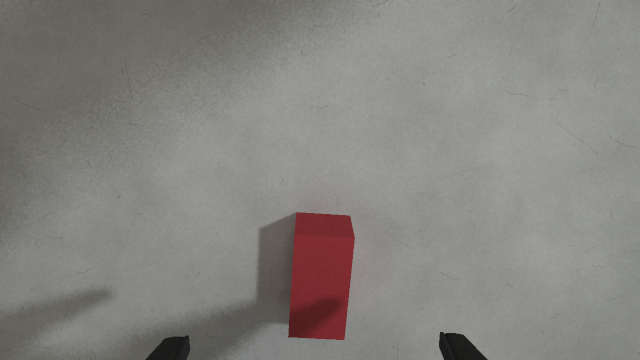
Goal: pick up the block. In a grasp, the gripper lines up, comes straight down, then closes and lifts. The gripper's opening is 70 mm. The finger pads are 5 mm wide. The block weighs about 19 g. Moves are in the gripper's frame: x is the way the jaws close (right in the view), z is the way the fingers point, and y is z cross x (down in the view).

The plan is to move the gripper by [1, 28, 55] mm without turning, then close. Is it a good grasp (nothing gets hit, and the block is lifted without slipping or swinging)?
Yes.

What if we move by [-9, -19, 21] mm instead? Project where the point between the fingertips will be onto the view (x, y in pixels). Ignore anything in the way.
[284, 245]

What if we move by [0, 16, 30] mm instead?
[314, 324]
